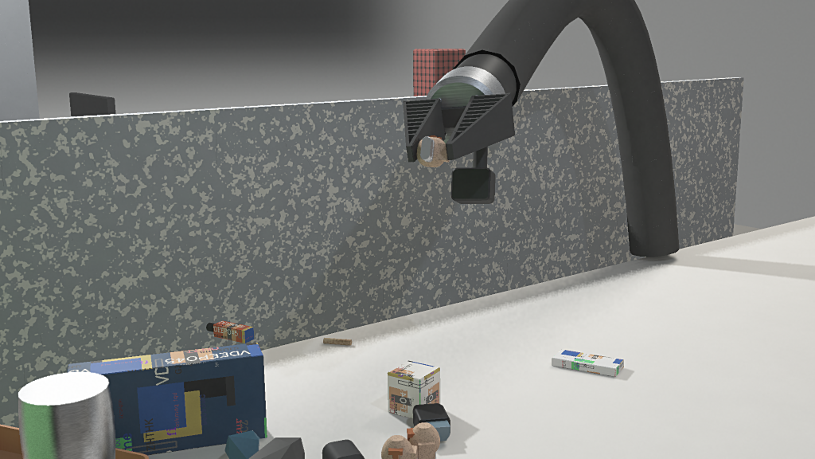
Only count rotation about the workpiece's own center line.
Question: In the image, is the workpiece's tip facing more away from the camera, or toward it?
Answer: Toward
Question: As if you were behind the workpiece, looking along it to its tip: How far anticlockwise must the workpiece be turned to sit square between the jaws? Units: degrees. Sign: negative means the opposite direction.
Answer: -7
